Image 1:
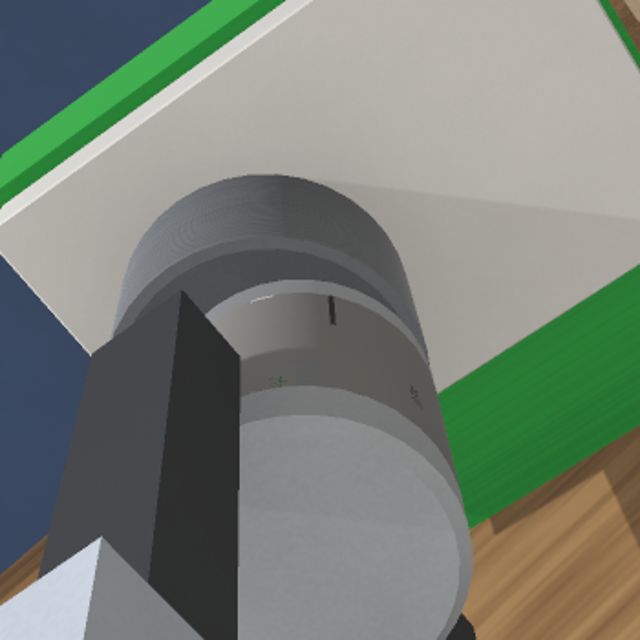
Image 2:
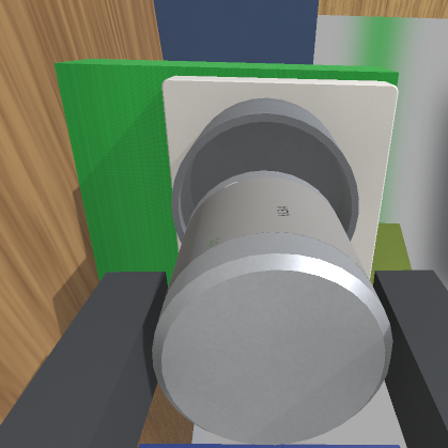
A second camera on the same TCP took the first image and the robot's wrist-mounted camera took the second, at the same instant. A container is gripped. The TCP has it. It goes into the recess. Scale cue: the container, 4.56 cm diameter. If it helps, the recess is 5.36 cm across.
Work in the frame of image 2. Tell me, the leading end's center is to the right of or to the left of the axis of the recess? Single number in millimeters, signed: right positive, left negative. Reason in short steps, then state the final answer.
Leading end at (264, 246), recess at (265, 213)
Gap along the axis ≈ 11.3 mm
Pushed straight in, it lands at (264, 231)
Its miss has a component of 0.8 px left
Scale that way ≈ 3.19 px/mm
Offset = 0.8 / 3.19 = 0.3 mm
Answer: -0.3

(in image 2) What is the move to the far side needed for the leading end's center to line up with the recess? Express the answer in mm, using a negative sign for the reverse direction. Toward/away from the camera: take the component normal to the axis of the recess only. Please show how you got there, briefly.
Image 2: leading end at (264, 246), recess at (265, 213)
Image 1: leading end at (300, 402), recess at (269, 390)
Let g be the gap along the axis, d the offset away from image 2's camera, and s the offset to the right in image 2
s ≈ -0.2 mm
In image 2 it looks 9.6 mm out along the axis: 0.34 g + 0.94 d = 9.6
In image 1 it looks 2.1 mm out along the axis: 0.44 g - 0.5 d - 0.74 s = 2.1
Solving: g = 11.4 mm, d = 6.1 mm
Answer: -6.1

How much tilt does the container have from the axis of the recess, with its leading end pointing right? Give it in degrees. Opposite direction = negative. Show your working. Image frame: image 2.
Leading end at (264, 246)
50 mm back along its center line: (273, 351)
If it were straight, that would be at (261, 351)
The difference has a component of 11.8 px right
At about 5.07 px/mm, that's 11.8 / 5.07 = 2.3 mm
Its back end leans asin(2.3 / 50) = 3° that way, so its leading end points left
Answer: -3

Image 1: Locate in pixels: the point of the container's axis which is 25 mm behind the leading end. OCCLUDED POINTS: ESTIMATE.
(301, 470)

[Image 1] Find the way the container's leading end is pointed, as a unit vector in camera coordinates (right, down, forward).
[-0.06, -0.40, 0.91]

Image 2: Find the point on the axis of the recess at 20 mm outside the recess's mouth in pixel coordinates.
(265, 239)

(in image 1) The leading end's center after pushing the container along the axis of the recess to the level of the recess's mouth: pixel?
(298, 373)

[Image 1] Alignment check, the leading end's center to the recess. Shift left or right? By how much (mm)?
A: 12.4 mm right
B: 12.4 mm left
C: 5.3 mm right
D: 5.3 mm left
D

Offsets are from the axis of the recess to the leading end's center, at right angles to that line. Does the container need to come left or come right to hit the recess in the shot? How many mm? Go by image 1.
Left, 5.3 mm

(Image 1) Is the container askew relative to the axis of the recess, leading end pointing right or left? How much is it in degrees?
1 deg right
